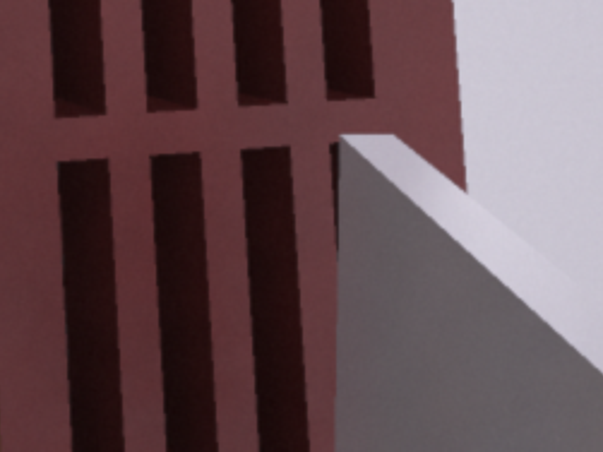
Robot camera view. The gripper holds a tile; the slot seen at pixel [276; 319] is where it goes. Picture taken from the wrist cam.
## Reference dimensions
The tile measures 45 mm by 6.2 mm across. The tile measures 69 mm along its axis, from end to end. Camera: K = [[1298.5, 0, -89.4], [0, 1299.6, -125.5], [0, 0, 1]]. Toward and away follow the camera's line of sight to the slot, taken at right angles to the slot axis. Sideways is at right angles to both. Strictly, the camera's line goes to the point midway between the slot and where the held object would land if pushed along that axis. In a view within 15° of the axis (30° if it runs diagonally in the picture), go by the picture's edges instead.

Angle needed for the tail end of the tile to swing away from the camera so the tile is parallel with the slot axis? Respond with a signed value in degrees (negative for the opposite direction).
2.2
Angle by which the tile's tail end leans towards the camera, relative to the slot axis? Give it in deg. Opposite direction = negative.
2.2
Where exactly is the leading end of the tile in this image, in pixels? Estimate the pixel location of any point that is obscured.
(362, 316)
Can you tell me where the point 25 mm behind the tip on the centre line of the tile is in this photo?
(447, 424)
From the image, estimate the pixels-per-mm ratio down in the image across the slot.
7.5
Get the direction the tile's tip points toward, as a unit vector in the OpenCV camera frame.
[0.00, -0.10, 1.00]
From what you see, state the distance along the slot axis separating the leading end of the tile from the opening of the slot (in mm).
20.5 mm
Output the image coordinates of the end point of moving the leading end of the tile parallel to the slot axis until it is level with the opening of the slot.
(288, 277)
